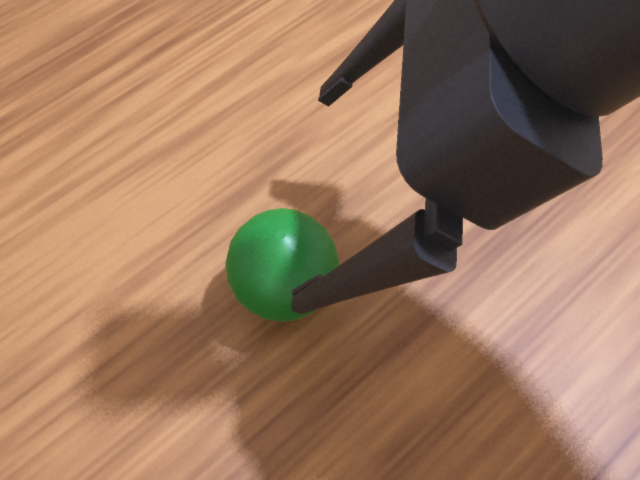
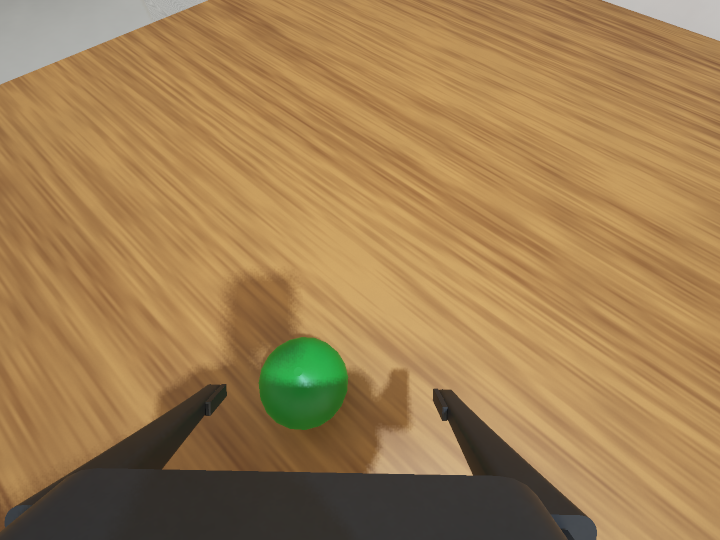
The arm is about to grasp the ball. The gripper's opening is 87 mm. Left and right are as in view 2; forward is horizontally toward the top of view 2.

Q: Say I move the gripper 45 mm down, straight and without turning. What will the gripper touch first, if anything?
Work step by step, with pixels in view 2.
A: Path of the gripper's tip: [330, 392] to [334, 407]
Height above the table: 52 mm to 7 mm
Nothing is in the way.
Answer: Nothing
